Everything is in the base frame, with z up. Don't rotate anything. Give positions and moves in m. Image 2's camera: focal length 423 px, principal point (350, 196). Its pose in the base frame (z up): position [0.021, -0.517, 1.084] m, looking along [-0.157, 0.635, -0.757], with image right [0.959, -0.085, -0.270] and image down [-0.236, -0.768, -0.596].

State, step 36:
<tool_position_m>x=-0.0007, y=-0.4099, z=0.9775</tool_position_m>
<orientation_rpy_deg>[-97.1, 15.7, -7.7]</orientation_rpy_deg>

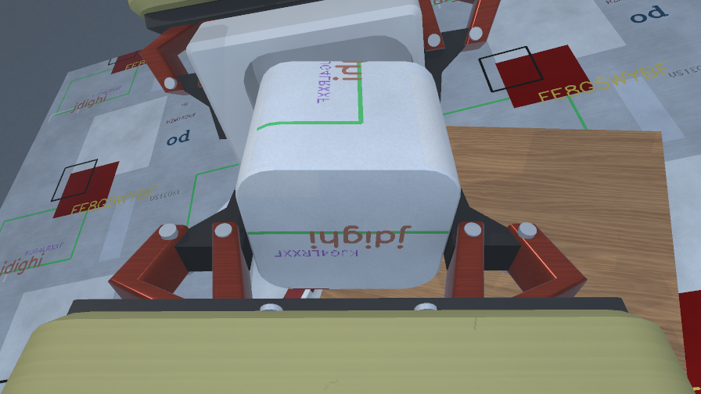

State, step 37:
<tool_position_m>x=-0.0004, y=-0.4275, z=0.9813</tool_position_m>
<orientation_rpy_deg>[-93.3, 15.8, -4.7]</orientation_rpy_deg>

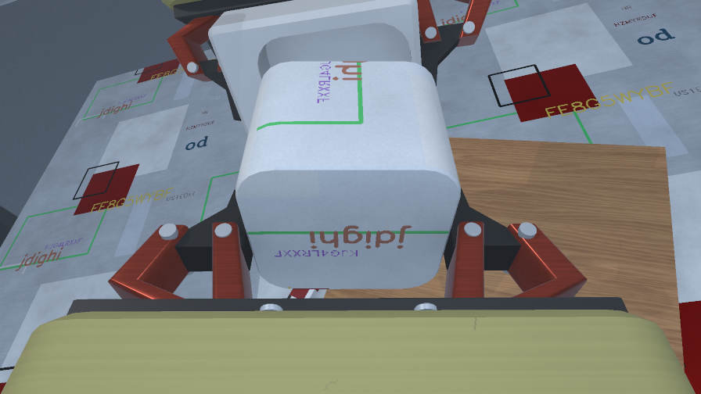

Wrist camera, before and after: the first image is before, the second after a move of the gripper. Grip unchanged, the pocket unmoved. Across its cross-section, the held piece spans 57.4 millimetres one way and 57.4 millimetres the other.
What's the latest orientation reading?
[-93.3, 15.8, -4.7]
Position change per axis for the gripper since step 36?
x=0.0003, y=-0.0176, z=0.0038
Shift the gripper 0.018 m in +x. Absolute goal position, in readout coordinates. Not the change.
x=0.0176, y=-0.4275, z=0.9813
